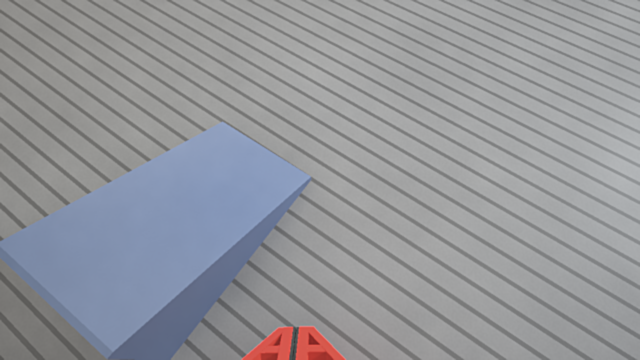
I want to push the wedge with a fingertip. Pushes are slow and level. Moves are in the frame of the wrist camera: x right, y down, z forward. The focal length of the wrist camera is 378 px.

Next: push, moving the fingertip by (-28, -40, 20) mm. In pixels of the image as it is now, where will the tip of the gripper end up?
(224, 210)

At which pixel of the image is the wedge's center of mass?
(165, 240)

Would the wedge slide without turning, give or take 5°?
No.

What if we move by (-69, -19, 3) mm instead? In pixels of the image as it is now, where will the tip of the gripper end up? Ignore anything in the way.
(85, 278)
